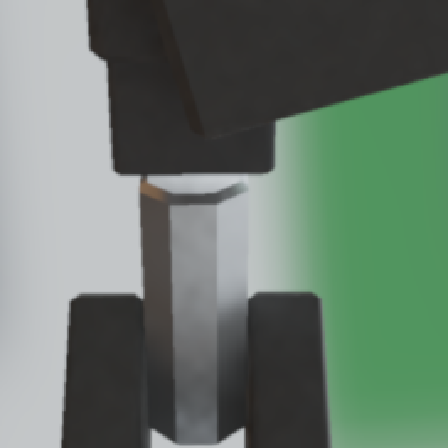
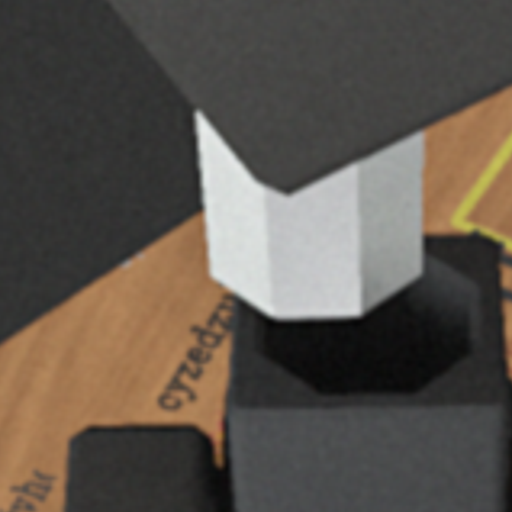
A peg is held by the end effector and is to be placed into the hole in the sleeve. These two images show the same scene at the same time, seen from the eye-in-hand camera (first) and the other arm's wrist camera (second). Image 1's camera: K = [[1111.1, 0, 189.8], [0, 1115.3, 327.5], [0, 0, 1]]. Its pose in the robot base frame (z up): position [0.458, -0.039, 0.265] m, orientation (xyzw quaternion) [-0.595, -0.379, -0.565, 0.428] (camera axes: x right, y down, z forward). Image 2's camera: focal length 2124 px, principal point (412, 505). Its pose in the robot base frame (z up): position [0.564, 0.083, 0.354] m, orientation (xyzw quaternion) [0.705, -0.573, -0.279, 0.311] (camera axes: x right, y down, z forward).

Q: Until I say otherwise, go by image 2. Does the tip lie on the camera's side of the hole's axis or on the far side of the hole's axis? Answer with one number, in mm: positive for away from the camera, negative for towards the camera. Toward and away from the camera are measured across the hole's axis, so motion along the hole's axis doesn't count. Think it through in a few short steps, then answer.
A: Image 2: tip at (318, 258), hole at (368, 317)
Image 1: tip at (193, 174), hole at (193, 145)
Let g be the gap along the axis, d the offset away from image 2's camera, and s the offset to the right in image 2
s ≈ -2.7 mm
In image 2 it looks 3.3 mm out along the axis: 0.75 g + 0.66 d + 0.01 s = 3.3
In image 1 it looks -0.1 mm across the axis (right is positive): -1.0 d - 0.04 s = -0.1
Solving: g = 4.3 mm, d = 0.2 mm
=> +0.2
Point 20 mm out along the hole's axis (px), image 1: (196, 315)
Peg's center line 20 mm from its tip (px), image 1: (196, 335)
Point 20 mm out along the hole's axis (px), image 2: (360, 17)
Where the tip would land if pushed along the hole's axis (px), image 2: (321, 317)
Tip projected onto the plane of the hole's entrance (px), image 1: (193, 135)
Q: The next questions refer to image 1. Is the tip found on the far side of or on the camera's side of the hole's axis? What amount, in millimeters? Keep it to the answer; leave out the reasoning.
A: 2.7 mm to the far side
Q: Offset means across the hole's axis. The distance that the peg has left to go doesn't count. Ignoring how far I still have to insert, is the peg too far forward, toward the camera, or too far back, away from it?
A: It's too far back.
